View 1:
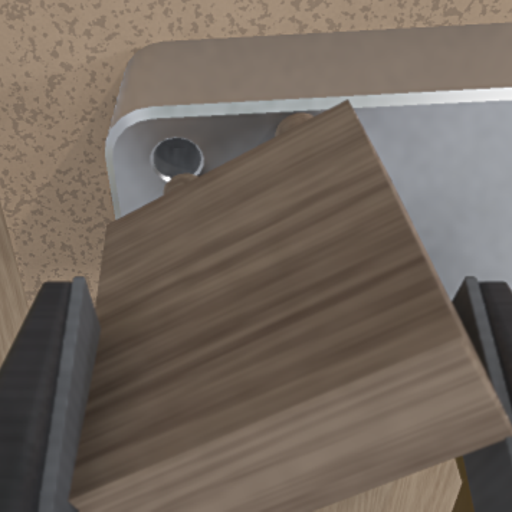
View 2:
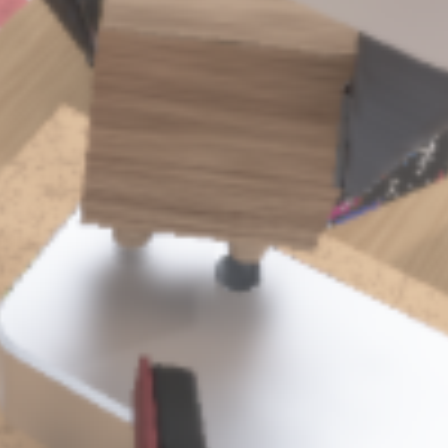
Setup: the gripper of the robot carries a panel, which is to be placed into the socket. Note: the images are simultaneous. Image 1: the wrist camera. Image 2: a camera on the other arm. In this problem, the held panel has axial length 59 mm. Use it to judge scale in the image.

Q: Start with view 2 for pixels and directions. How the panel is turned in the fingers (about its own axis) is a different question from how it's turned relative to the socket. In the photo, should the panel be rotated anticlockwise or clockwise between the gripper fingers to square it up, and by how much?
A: It should be rotated 30.1° clockwise between the fingers.

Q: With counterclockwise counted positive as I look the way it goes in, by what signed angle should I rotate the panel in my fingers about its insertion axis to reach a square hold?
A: -30.1°

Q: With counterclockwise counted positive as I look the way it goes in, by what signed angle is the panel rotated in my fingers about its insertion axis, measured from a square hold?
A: 30.1°

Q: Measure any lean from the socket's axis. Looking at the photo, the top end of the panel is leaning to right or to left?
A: right

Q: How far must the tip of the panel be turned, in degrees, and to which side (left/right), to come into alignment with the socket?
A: 2.2 degrees, right

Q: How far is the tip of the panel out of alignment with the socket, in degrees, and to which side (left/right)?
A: 2.2 degrees, left

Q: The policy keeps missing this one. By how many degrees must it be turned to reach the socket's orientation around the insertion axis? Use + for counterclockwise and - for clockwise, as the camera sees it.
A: -27.0°

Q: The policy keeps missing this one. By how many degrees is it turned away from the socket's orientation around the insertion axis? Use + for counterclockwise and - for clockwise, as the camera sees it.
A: 27.0°

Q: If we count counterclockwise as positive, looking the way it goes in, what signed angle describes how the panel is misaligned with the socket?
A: 27.0°
